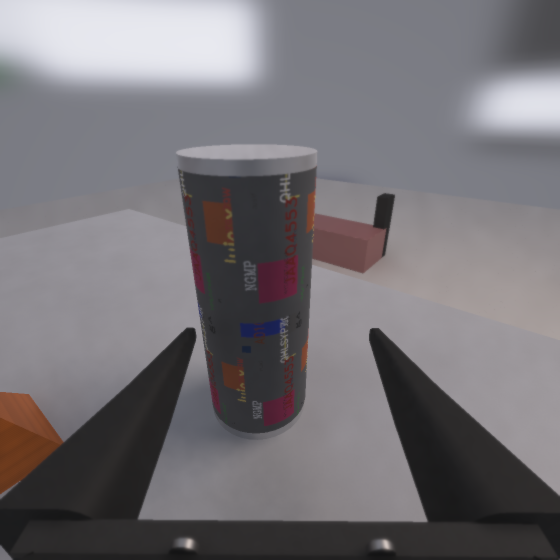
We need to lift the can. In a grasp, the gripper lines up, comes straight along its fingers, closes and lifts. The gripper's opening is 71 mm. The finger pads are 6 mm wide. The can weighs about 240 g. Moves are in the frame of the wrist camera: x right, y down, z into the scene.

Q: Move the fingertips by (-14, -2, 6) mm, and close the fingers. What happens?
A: It slips out as the fingers close.

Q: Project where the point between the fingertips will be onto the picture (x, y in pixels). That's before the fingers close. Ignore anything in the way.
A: (248, 326)

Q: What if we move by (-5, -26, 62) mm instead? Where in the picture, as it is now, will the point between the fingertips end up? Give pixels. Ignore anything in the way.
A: (274, 273)

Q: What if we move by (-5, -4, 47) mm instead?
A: (272, 311)
